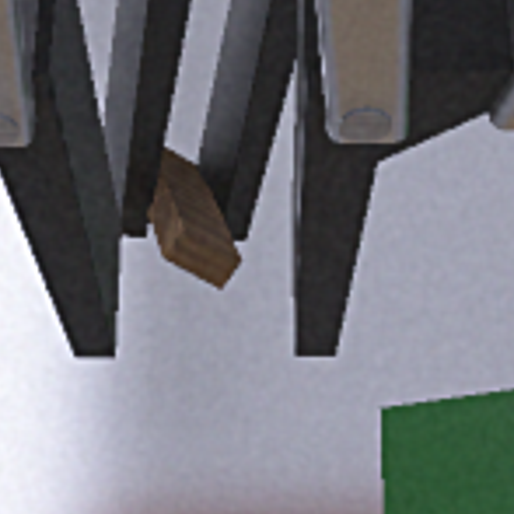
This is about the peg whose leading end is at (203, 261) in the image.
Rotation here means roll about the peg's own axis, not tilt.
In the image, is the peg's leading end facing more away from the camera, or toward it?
Toward
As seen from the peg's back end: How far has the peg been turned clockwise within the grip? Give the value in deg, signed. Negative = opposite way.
-24
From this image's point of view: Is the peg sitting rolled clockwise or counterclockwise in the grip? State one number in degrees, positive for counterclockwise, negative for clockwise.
-24
